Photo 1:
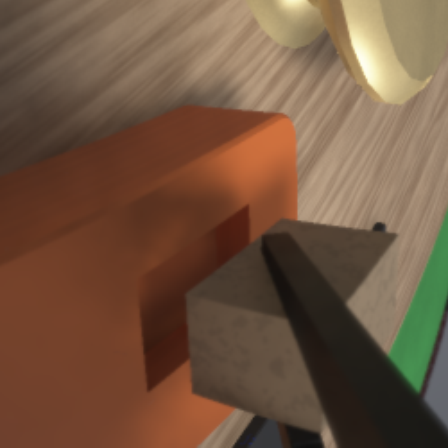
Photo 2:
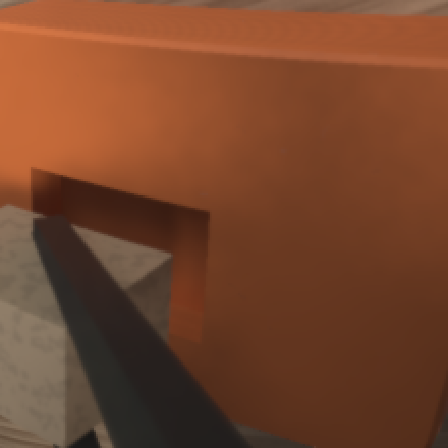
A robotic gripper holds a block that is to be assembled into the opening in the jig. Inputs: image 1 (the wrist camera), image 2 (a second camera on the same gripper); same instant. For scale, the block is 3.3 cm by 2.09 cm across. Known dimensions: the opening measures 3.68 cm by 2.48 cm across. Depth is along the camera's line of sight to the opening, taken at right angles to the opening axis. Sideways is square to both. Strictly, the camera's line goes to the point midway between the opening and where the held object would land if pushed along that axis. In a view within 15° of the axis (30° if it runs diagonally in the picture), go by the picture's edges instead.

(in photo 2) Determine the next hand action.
Move the block 1.9 mm up in the image. Then push it straight in.
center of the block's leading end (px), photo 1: (240, 301)
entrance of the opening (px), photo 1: (202, 294)
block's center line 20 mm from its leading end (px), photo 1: (343, 324)
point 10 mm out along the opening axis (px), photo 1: (248, 306)
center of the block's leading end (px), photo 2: (84, 284)
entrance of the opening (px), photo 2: (112, 253)
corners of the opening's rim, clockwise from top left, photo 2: (30, 166), (209, 211), (200, 343), (33, 283)
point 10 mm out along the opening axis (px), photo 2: (75, 277)
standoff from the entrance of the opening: 9.1 mm
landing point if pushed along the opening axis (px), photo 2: (118, 262)
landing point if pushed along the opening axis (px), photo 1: (198, 290)
